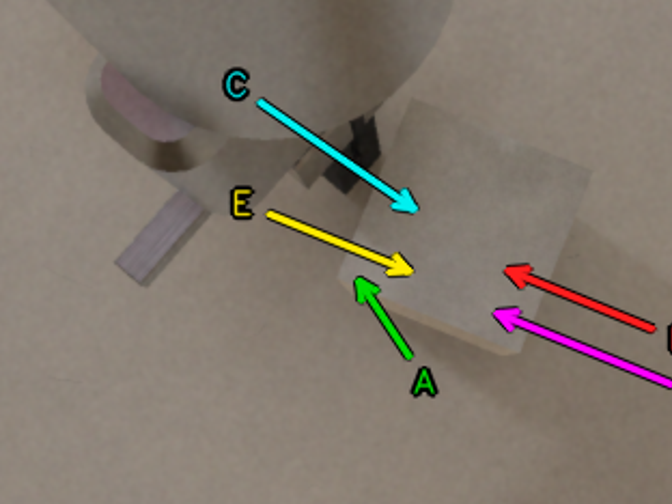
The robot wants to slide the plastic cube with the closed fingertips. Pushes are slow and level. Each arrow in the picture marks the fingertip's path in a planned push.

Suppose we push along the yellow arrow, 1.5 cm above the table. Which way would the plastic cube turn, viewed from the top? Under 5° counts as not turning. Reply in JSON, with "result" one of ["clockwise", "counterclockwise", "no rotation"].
{"result": "counterclockwise"}

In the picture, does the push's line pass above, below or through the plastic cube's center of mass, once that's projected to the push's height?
Below it

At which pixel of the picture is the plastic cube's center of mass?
(460, 239)

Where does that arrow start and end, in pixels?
From (269, 214) to (408, 270)
